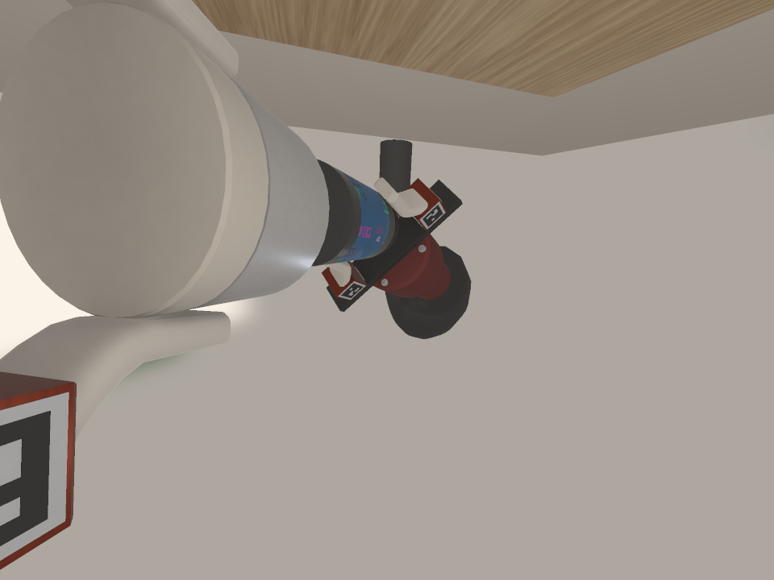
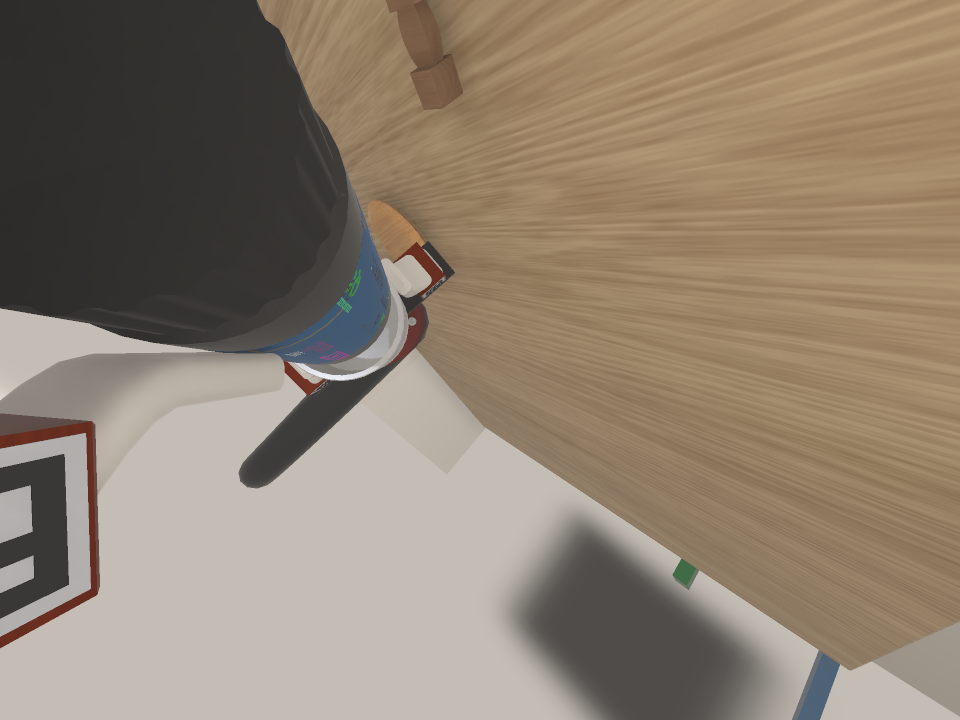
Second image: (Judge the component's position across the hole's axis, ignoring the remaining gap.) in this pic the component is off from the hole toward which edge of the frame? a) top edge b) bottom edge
a

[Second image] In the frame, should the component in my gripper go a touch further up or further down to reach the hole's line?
down

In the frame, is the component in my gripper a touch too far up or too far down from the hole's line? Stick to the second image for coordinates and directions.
up

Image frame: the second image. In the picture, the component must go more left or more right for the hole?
More left

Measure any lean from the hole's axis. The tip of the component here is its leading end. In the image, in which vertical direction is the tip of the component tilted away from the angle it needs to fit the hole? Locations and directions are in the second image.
Down

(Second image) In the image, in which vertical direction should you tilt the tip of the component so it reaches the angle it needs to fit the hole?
Up
